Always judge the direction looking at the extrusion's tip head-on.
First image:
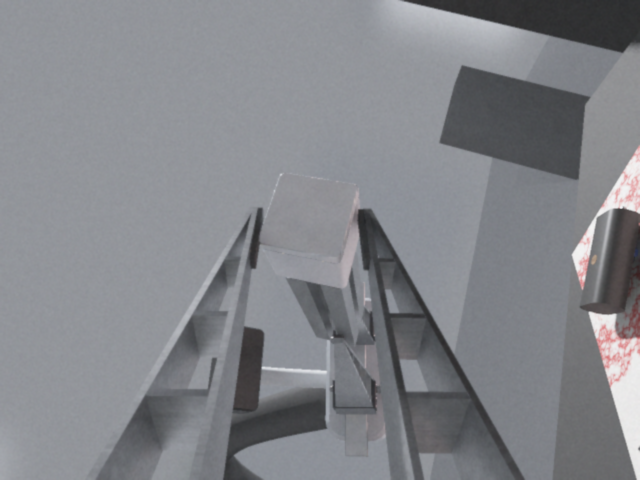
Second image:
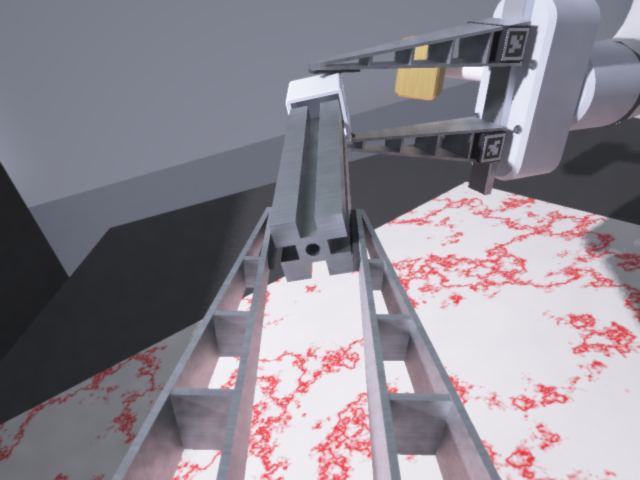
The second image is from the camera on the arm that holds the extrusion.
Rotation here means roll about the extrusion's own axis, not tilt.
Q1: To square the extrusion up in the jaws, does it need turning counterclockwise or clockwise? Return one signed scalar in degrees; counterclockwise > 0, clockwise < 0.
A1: 13.7
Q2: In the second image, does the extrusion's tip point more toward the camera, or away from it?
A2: away
